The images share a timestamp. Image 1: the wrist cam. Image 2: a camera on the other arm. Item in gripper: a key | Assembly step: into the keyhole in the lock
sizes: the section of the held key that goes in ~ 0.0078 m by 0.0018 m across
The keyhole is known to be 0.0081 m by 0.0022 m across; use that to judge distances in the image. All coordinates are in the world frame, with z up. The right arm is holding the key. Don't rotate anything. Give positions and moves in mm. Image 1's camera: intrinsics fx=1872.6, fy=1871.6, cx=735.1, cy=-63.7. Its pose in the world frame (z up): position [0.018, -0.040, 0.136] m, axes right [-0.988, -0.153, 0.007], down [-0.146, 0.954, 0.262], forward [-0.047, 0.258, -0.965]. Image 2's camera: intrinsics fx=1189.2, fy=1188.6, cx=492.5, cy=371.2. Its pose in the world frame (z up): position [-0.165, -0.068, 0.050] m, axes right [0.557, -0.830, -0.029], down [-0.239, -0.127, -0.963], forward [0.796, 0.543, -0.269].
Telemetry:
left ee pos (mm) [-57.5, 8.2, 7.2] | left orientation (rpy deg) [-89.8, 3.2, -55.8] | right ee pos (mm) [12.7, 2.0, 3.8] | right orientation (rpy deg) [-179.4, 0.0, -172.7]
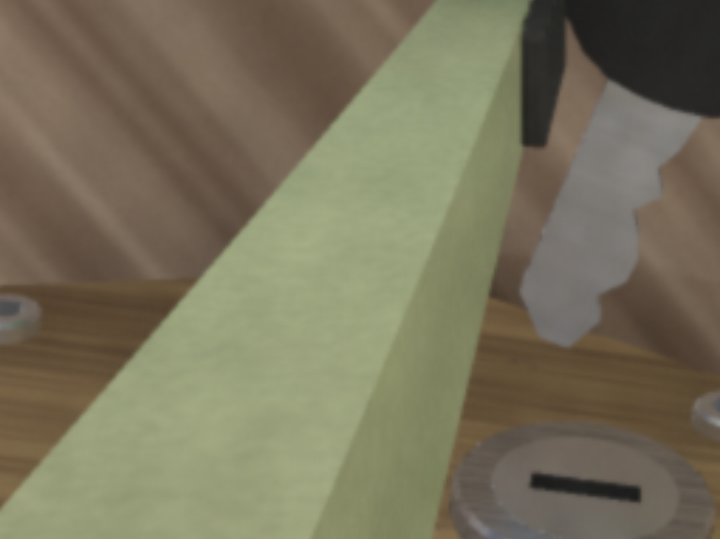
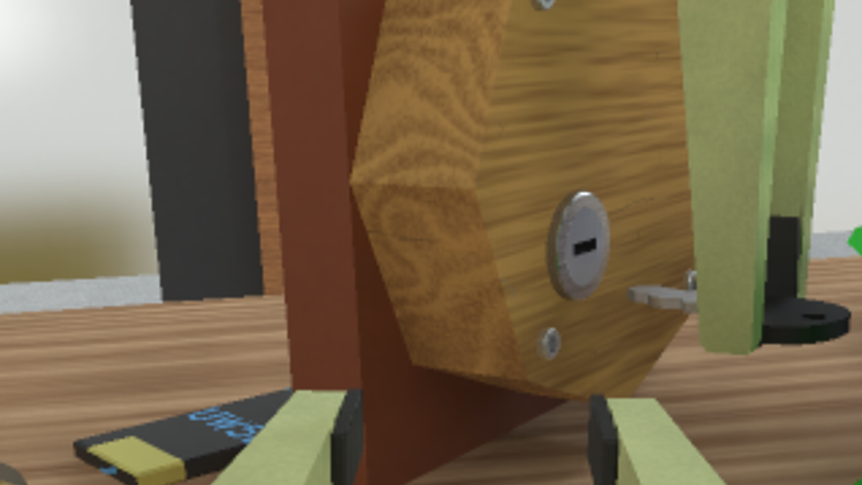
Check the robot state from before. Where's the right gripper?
[12.7, 2.0, 3.8]
